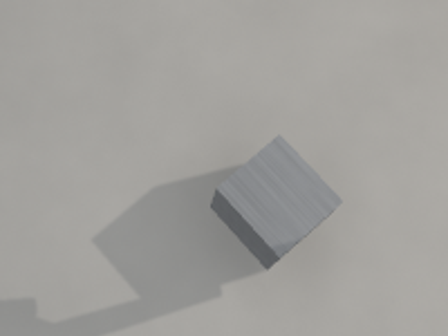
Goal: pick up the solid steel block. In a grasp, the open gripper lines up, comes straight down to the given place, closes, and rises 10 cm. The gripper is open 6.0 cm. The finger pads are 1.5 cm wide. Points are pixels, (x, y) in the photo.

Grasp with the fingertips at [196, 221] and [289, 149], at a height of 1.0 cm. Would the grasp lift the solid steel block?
Yes.
